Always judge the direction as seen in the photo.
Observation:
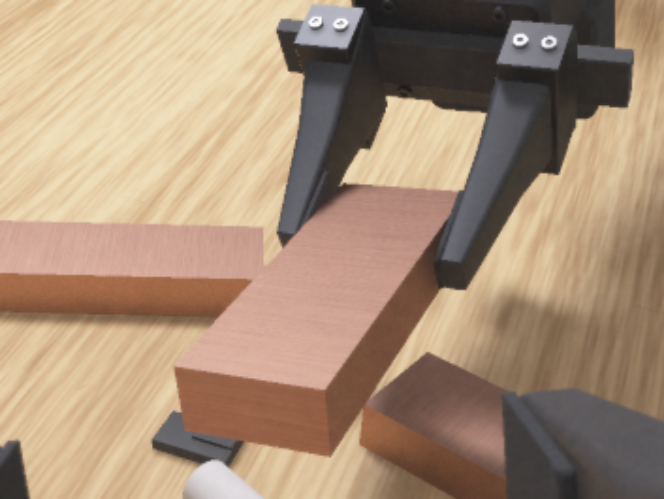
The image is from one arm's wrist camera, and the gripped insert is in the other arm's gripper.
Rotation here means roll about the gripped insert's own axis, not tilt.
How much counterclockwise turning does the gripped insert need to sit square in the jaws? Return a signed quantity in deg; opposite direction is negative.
-4.3
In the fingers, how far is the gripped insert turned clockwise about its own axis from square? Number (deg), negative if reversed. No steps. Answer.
-4.3
